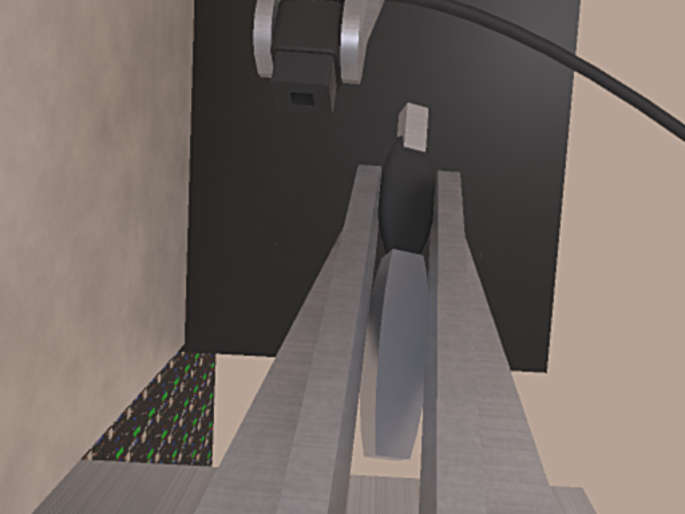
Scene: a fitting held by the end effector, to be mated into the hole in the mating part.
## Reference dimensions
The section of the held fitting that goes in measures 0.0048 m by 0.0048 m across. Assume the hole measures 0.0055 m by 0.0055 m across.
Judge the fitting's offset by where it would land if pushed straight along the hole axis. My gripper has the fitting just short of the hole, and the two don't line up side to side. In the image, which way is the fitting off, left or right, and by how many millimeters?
Right, 26 mm
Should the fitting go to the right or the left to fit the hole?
It should go to the left.
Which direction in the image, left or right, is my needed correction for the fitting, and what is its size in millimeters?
Left, 26 mm
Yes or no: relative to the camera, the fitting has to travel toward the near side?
No
